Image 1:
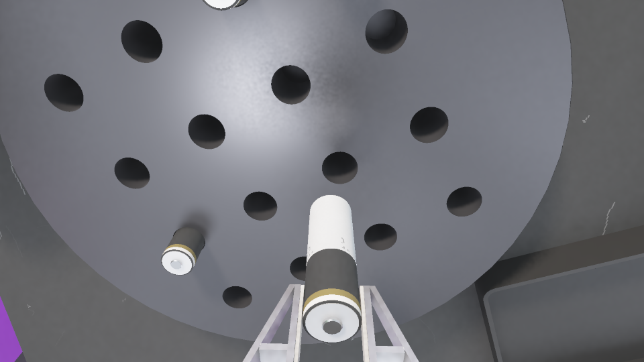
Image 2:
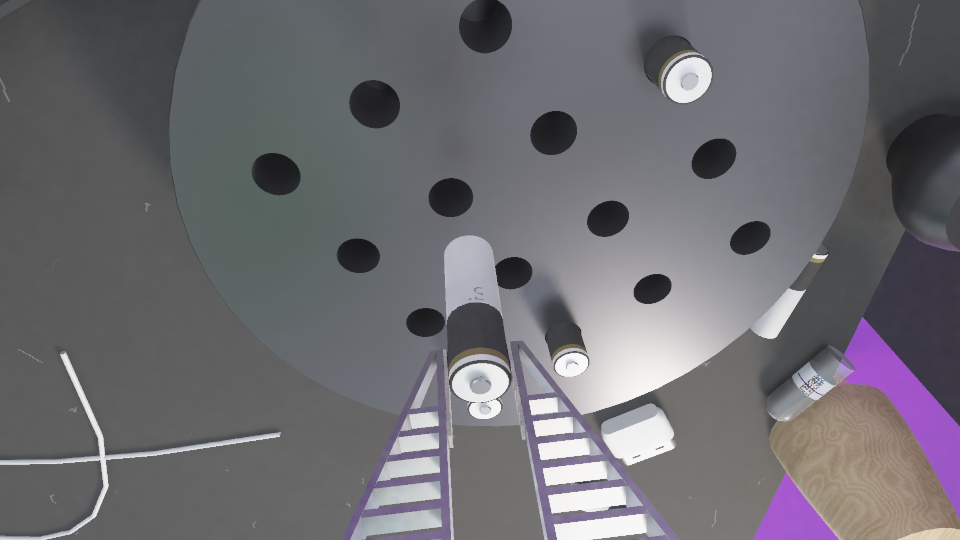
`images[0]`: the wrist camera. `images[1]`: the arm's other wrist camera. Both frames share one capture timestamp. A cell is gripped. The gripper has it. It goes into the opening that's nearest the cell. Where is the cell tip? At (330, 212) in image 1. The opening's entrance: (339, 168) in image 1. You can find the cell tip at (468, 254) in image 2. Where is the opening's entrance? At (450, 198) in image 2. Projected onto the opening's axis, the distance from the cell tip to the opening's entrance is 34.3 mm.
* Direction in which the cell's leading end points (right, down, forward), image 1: [0.01, -0.47, 0.88]
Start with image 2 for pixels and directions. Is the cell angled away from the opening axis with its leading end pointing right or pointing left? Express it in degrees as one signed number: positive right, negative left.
+1
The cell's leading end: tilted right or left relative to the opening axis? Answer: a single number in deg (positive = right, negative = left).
+1
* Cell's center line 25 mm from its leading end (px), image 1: (331, 257)
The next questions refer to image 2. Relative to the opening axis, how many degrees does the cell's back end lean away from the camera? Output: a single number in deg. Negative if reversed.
0
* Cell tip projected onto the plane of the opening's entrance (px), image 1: (331, 169)
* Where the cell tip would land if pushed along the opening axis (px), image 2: (461, 195)
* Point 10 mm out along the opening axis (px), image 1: (340, 179)
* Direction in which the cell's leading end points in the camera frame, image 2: [-0.07, -0.60, 0.80]
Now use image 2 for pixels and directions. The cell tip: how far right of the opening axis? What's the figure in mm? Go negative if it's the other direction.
+4
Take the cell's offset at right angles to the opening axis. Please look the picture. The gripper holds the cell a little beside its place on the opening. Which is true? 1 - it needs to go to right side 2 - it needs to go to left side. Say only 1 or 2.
2
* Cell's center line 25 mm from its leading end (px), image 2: (473, 311)
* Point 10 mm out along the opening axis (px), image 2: (452, 213)
